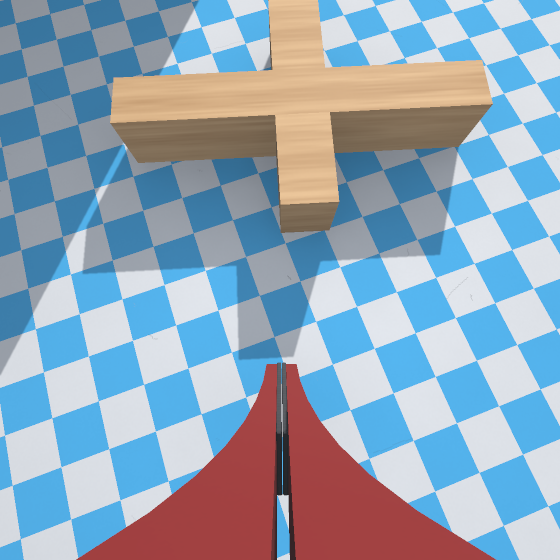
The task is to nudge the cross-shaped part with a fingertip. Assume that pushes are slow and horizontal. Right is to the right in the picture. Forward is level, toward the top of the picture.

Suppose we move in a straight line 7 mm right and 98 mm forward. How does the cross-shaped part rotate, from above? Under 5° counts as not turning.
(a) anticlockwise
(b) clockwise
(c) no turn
c

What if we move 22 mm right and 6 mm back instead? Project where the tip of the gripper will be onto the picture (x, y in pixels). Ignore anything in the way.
(354, 407)

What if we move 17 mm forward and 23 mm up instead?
(281, 320)

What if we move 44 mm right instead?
(428, 387)

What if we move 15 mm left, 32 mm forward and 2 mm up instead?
(234, 283)
